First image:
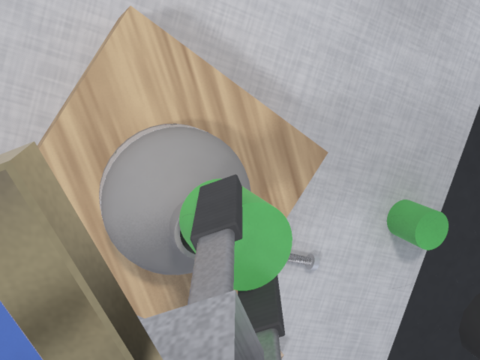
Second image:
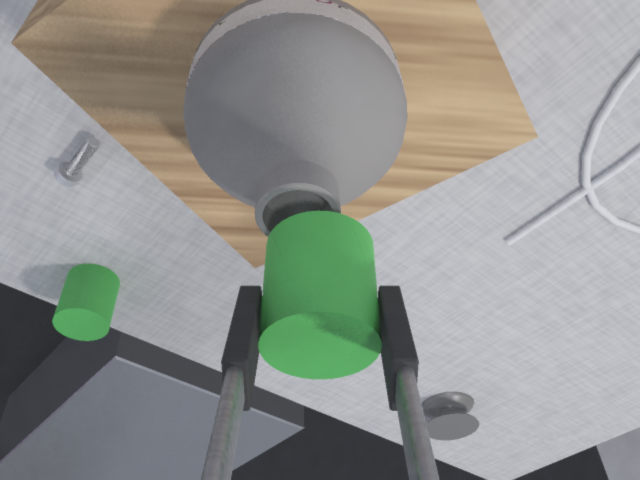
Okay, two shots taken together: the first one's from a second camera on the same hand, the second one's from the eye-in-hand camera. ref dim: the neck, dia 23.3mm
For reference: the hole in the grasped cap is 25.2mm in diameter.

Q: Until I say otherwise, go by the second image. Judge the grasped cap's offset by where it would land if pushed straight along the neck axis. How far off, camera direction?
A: 6 mm too far from the camera.

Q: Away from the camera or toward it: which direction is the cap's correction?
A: Toward the camera.

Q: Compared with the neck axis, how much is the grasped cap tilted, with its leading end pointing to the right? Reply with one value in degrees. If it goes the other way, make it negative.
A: +2.2

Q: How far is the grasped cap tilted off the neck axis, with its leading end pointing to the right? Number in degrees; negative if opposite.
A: +2.2

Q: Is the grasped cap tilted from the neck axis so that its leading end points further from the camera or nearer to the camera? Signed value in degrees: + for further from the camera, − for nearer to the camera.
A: -1.6

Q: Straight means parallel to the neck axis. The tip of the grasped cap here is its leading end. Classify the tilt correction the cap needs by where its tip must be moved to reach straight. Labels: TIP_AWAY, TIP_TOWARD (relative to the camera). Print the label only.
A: TIP_AWAY

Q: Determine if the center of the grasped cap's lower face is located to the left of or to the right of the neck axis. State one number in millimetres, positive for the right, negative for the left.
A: +6

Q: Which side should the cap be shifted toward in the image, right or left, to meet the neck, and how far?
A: Left, 6 mm
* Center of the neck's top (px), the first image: (204, 231)
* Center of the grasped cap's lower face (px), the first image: (217, 216)
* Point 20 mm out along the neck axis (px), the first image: (220, 250)
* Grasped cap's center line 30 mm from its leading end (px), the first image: (249, 245)
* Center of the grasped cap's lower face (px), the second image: (319, 248)
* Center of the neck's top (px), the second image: (298, 216)
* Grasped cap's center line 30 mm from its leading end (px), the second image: (319, 342)
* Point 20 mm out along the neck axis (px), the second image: (299, 273)
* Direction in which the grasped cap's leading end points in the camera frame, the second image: [0.00, -0.74, 0.68]
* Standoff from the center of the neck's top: 6 mm
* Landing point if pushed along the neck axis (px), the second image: (319, 232)
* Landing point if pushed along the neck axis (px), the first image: (212, 211)
